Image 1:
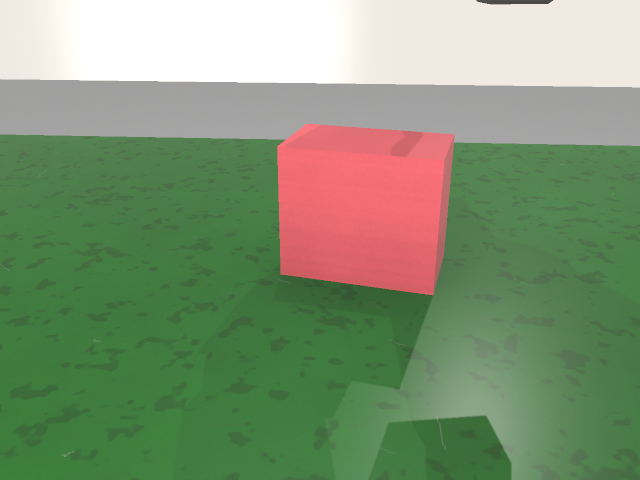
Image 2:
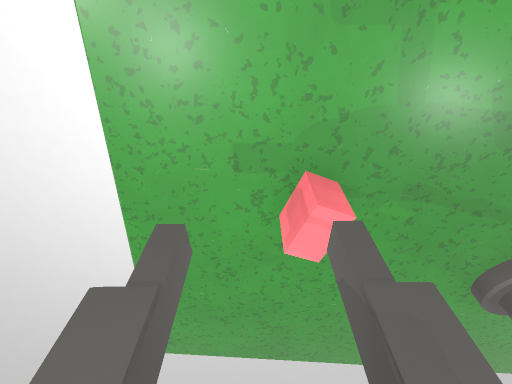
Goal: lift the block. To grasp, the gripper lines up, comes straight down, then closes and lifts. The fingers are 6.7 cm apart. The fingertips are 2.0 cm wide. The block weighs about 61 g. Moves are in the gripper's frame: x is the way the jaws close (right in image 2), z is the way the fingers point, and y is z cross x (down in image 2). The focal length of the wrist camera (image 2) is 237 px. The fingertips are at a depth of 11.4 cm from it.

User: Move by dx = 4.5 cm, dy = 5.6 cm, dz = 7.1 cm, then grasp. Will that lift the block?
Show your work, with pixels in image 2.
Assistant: Open fingertips: (272, 222) and (350, 220)
Their height above the table: 1.4 cm
Way in: clear.
The fingers overlap it by 3.0 cm from their tips.
Width at the pads: 3.5 cm
Once gripped, the pads press on it head-on.
Weight: about 61 g
Center of mass: (312, 216), 1.5 cm horizontally from the middle of where it's gripped
The pads can hold that.
Answer: Yes

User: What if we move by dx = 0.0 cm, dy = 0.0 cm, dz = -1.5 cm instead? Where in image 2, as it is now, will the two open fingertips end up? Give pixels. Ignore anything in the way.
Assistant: (181, 262) and (337, 259)

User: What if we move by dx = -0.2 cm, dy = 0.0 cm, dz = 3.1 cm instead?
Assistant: (198, 198) and (312, 196)
